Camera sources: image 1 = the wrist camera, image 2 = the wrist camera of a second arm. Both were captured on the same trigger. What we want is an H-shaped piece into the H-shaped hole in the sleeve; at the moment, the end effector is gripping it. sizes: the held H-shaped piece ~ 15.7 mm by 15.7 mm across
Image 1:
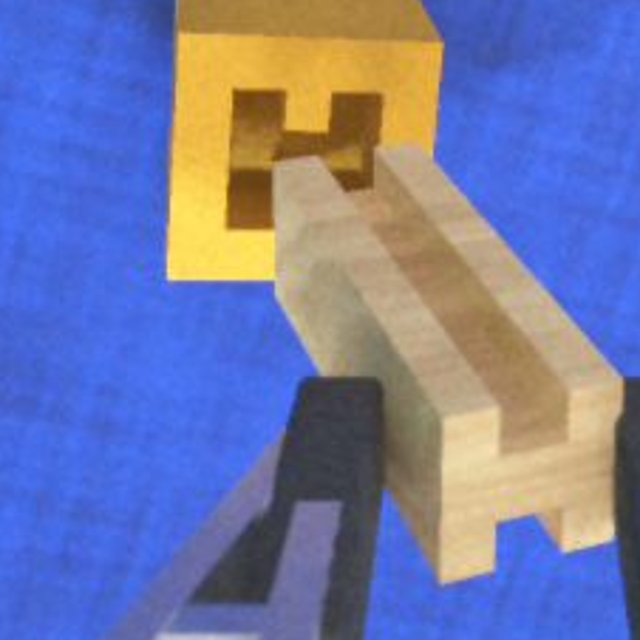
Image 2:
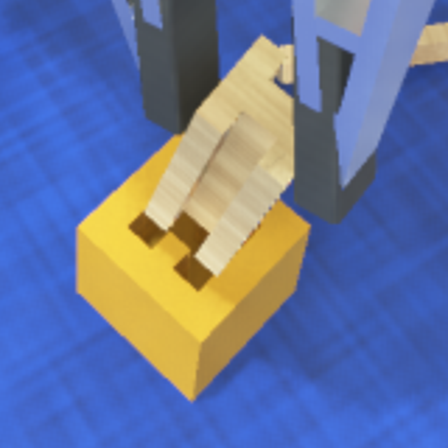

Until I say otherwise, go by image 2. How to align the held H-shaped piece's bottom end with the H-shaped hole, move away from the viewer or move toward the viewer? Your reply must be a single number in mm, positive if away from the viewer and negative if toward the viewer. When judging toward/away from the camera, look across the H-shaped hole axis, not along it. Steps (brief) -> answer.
Image 2: leading end at (208, 208), H-shaped hole at (194, 226)
Image 1: leading end at (345, 218), H-shaped hole at (304, 161)
Let g be the gap along the axis, d the offset away from image 2's camera, and s the offset to the right in image 2
s ≈ 2.1 mm
In image 2 it looks 3.2 mm out along the axis: 0.46 g + 0.89 d - 0.01 s = 3.2
In image 1 it looks 6.8 mm out along the axis: 0.37 g - 0.88 d - 0.3 s = 6.8
Solving: g = 12.9 mm, d = -3.0 mm
Final answer: 3.0
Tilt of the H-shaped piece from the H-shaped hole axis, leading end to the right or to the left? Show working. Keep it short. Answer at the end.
Leading end at (208, 208)
30 mm back along its center line: (246, 150)
If it were straight, that would be at (222, 114)
The difference has a component of 28.3 px to the right
At about 6.62 px/mm, that's 28.3 / 6.62 = 4.3 mm
Its tail end leans asin(4.3 / 30) = 8° that way, so its leading end points to the left
Final answer: Left
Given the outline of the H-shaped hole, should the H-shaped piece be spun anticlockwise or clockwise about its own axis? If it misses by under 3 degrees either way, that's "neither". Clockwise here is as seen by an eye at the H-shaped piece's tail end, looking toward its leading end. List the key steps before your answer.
Across its leading end, its midline runs from (173, 177) to (245, 240)
Matched to the H-shaped hole, that would run from (175, 174) to (242, 243)
So it's rolled about 5° anticlockwise
Final answer: Clockwise
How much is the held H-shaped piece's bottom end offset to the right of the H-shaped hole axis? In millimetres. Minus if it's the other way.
2.1
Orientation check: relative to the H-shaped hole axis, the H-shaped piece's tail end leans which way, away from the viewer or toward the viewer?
Toward
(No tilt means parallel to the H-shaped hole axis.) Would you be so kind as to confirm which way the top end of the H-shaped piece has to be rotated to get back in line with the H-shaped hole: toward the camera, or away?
Away
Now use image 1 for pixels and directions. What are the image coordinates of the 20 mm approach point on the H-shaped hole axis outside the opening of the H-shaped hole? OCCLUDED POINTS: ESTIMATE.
(320, 233)
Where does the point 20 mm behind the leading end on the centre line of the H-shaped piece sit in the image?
(411, 310)
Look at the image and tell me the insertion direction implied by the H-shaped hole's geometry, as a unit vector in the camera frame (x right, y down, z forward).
[-0.19, -0.26, 0.95]
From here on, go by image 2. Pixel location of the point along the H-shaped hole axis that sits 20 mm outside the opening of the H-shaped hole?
(201, 169)
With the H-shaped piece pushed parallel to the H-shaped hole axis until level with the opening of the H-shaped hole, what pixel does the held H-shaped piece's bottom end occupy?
(203, 244)
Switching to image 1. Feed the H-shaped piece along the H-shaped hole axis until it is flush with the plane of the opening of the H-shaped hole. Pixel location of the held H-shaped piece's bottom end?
(333, 173)
